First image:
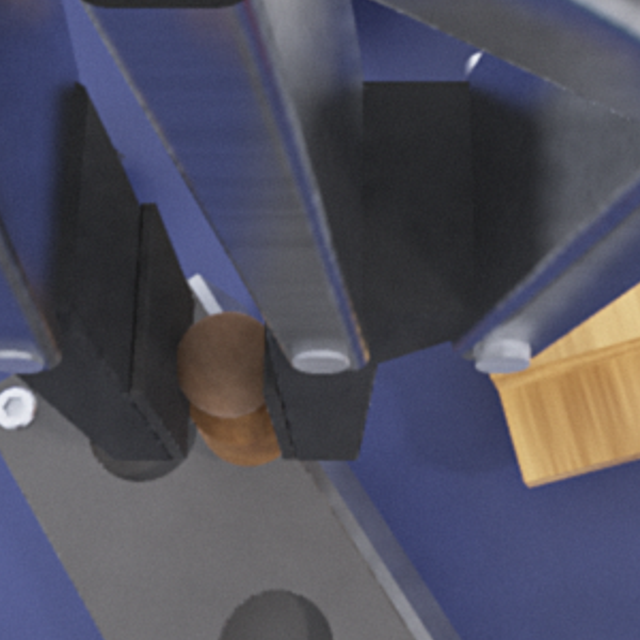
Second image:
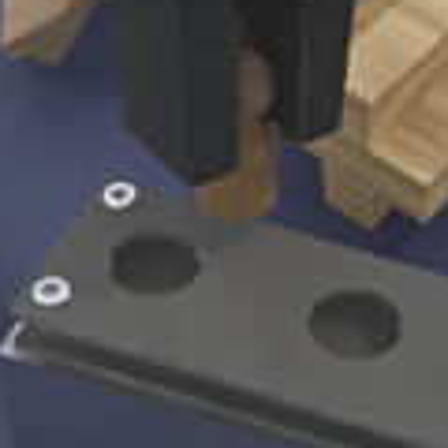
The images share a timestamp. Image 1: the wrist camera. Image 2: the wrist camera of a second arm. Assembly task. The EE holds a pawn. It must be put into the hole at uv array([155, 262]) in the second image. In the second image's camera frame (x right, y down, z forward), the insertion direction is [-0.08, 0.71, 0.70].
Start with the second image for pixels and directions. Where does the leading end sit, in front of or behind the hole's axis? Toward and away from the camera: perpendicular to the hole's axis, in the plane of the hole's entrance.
behind
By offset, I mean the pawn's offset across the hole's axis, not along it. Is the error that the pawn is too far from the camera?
Yes
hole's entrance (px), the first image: [142, 427]
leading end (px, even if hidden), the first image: [250, 418]
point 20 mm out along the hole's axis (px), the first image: [105, 395]
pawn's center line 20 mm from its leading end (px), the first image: [233, 375]
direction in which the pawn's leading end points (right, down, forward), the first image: [0.01, 0.31, 0.95]
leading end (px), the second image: [236, 197]
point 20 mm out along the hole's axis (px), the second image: [150, 179]
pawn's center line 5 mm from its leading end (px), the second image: [236, 175]
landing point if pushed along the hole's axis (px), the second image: [236, 225]
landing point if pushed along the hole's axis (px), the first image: [257, 428]
